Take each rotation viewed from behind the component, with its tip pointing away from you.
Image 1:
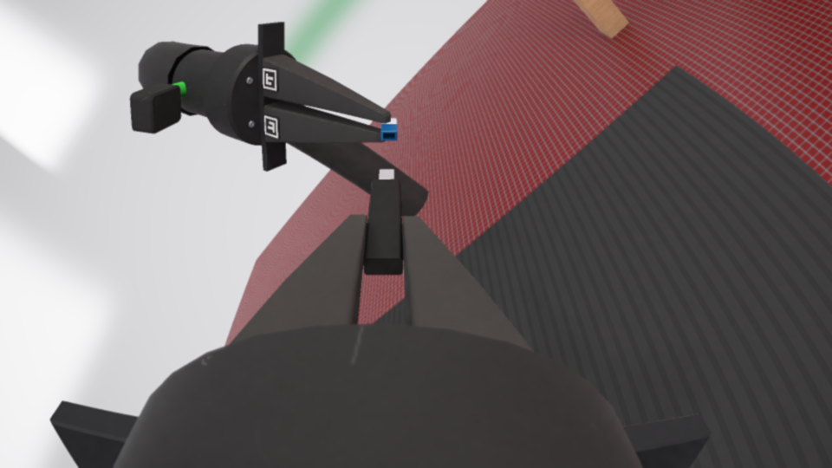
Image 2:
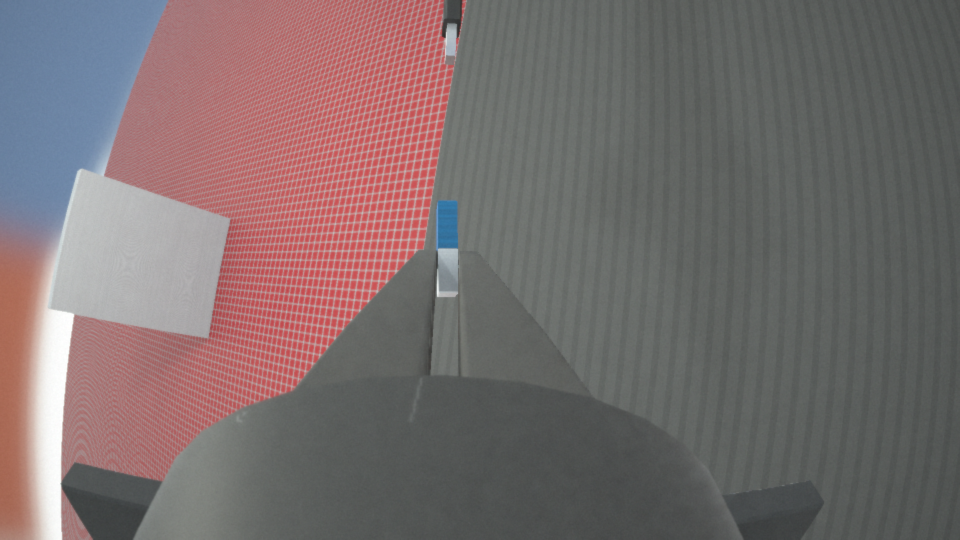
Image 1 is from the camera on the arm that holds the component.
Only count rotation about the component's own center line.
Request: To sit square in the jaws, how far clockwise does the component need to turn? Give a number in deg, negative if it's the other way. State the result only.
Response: +3
